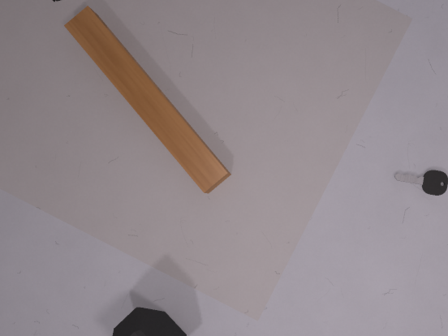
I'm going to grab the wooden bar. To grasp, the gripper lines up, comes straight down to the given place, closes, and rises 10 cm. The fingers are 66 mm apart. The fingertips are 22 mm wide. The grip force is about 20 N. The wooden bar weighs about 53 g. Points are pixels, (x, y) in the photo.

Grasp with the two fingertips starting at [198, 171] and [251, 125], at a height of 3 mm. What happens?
A finger hits the wooden bar on the way in.
